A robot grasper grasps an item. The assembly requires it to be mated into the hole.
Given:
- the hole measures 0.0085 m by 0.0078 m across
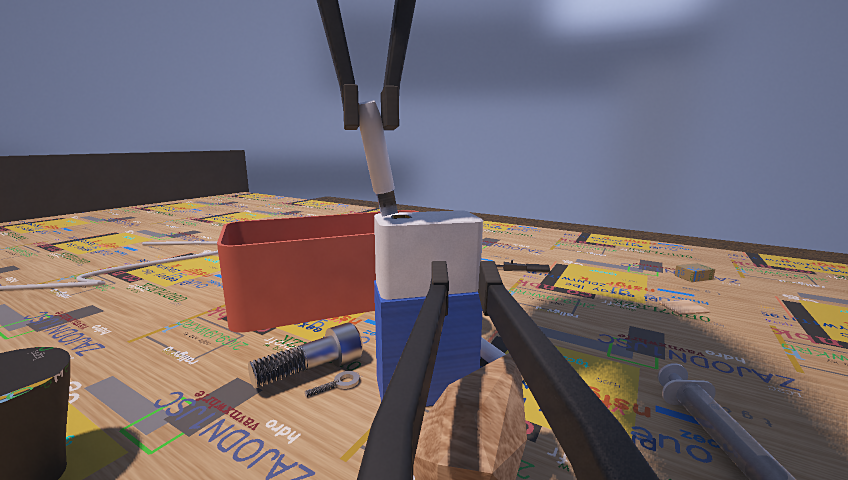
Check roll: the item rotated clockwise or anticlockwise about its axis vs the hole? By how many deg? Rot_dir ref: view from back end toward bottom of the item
Unclear from this view: somewhere between 18.0 deg clockwise and 11.0 deg anticlockwise. I'd look again from closer, or from another side.

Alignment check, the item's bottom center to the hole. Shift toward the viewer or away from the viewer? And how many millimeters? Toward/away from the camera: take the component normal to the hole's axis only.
Hard to tell from this view: probably between 2.0 mm away and 13.0 mm away. A closer look or another angle would help.

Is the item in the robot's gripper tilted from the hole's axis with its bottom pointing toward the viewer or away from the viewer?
Away

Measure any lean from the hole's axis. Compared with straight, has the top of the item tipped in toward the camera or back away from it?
It has tipped 11.3 degrees in toward the camera.

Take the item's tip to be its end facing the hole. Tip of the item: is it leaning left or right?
Right.

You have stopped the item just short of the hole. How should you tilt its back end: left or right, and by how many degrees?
Right, 9.7°
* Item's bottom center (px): [388, 212]
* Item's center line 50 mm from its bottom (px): [367, 108]
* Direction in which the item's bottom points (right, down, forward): [0.15, 0.88, 0.45]
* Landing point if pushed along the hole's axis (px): [388, 218]
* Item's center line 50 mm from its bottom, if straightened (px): [387, 106]
